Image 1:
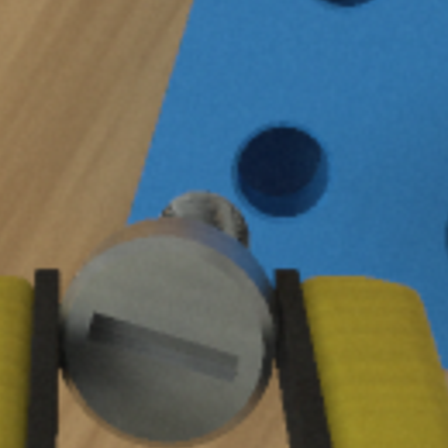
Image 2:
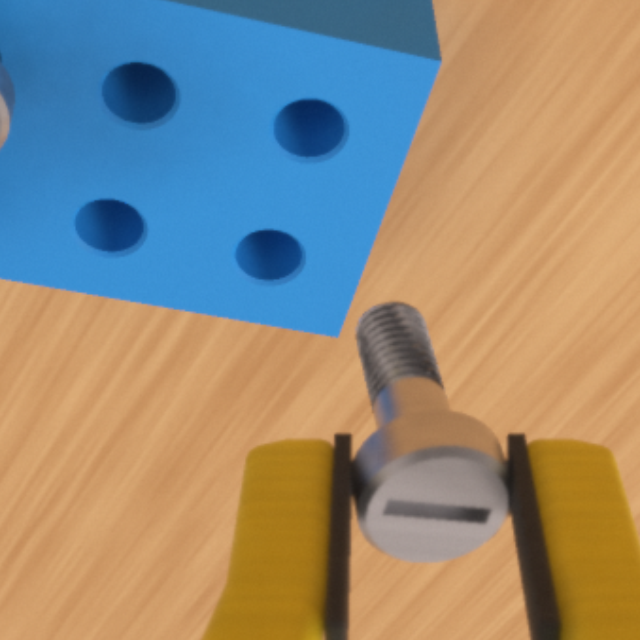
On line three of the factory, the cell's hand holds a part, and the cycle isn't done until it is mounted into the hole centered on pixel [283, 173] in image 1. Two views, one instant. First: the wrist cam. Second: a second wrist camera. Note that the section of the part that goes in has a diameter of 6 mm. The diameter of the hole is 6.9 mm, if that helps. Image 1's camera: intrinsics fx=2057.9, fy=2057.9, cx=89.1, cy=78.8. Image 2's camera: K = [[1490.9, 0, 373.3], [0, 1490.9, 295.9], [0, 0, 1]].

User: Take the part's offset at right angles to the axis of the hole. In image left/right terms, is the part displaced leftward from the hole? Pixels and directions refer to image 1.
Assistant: Yes
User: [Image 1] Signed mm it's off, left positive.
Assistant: 6 mm
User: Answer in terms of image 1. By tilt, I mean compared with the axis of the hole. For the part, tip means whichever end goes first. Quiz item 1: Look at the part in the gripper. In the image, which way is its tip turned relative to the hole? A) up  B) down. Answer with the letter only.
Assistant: A
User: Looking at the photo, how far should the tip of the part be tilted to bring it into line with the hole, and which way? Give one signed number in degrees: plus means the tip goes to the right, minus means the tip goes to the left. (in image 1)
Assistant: -5°
